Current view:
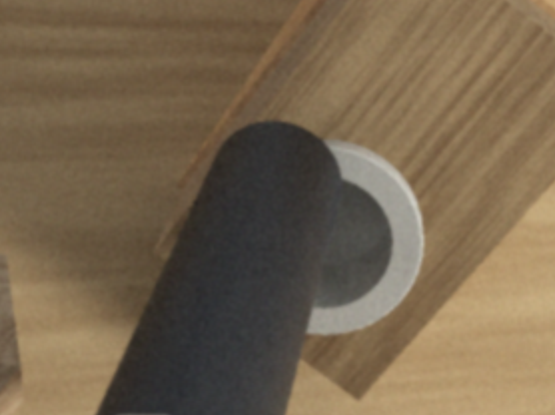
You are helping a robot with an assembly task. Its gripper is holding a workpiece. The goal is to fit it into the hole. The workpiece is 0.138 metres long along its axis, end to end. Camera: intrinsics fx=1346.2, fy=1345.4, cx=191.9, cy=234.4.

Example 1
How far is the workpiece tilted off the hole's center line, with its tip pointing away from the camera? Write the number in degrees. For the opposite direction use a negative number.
-10

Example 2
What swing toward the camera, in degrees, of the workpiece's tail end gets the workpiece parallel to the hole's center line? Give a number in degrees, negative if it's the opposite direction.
10
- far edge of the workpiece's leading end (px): [267, 238]
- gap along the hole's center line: 2.5 mm
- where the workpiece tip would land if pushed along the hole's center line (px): [277, 178]
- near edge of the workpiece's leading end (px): [285, 122]
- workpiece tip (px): [276, 181]

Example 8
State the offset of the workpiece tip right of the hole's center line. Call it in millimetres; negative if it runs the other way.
-11.3
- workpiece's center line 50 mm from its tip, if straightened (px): [254, 267]

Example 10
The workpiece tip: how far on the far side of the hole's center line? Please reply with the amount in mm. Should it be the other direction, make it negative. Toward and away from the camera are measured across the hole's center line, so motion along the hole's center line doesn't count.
-12.1
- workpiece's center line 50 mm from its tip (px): [231, 308]

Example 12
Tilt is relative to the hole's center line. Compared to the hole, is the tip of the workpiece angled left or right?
Right.

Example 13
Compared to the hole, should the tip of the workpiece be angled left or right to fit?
Left.
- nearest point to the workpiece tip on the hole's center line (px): [321, 247]
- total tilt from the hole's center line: 10°
